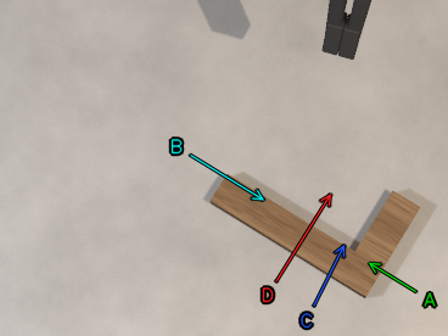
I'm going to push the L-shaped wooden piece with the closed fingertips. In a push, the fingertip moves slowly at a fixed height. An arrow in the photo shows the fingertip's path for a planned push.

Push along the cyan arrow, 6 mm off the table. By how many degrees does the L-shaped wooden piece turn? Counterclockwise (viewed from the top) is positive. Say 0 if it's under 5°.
0
